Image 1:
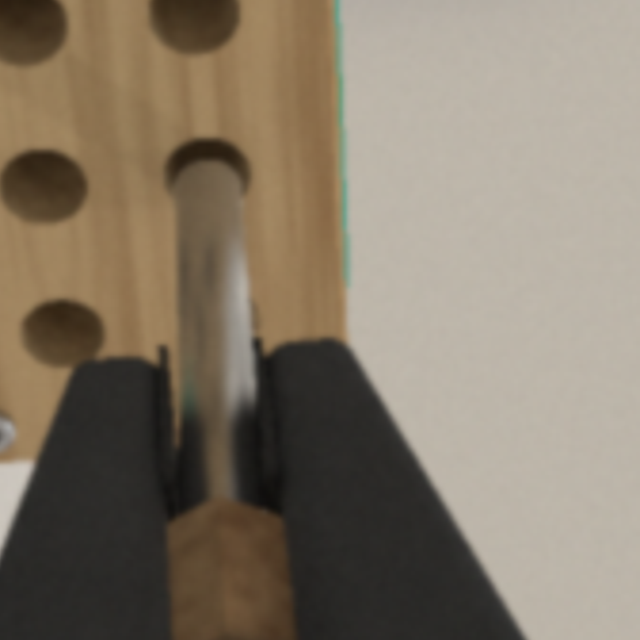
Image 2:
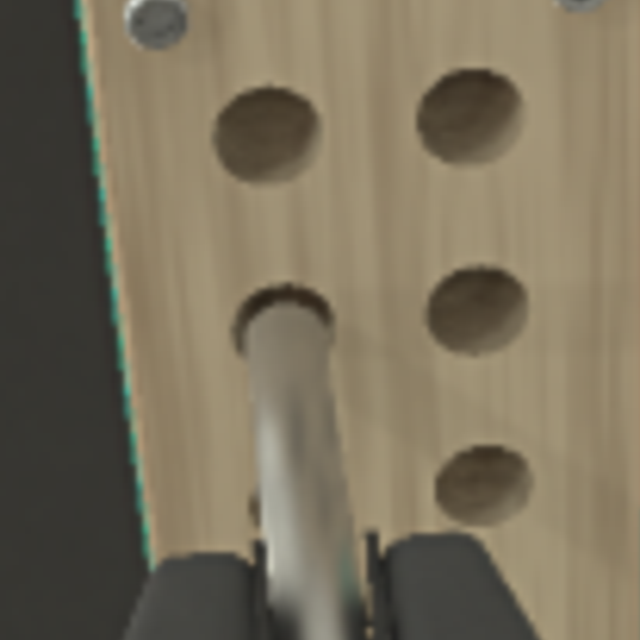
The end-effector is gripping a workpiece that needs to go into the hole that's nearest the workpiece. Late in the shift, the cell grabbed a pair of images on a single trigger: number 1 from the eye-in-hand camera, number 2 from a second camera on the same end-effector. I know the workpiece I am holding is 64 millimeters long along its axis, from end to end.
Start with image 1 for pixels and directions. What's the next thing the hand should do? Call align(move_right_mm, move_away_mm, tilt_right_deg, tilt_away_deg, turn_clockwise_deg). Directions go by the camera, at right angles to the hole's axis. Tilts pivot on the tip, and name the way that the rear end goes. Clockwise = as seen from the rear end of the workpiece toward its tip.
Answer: align(0.0, -0.3, 0, 0, 0)
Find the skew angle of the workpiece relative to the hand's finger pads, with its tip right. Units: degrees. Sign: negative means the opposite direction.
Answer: 1.4
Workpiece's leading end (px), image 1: (207, 189)
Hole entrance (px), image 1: (207, 175)
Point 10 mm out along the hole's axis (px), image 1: (209, 233)
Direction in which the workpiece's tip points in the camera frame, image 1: [-0.08, -0.54, 0.84]
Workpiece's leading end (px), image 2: (285, 339)
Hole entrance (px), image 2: (284, 329)
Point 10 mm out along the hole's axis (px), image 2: (292, 398)
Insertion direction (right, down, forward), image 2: [-0.13, -0.54, 0.83]
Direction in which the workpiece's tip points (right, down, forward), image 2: [-0.13, -0.54, 0.83]
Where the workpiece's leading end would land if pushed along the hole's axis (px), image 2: (283, 326)
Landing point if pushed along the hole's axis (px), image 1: (207, 178)
